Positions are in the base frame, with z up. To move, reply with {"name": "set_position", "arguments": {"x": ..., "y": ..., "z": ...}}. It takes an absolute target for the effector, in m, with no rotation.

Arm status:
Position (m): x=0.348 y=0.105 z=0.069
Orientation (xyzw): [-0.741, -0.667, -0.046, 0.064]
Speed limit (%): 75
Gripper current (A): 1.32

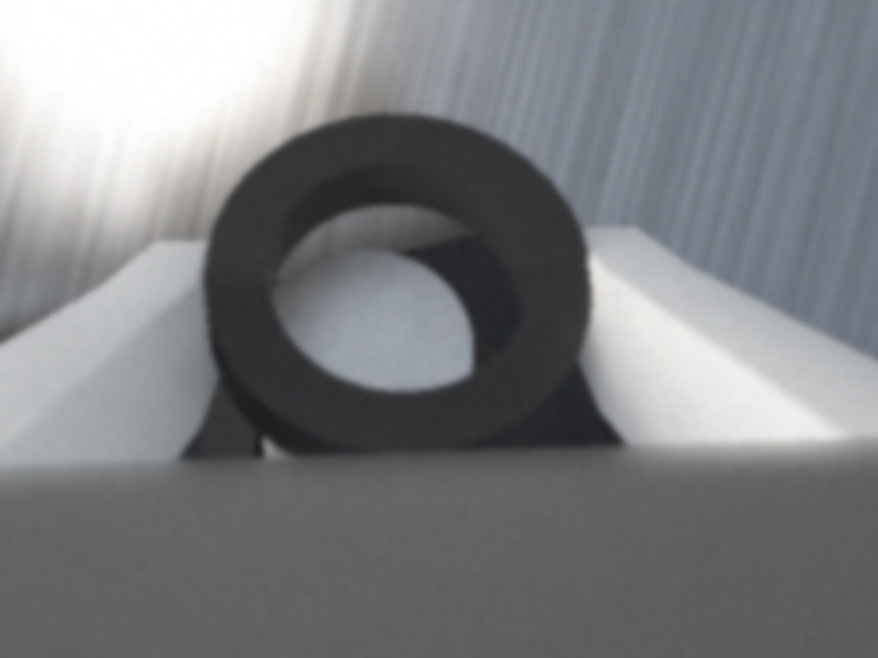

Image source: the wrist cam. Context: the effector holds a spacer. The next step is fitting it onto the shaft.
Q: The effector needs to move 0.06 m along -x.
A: {"name": "set_position", "arguments": {"x": 0.288, "y": 0.105, "z": 0.069}}
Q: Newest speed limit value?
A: 75%
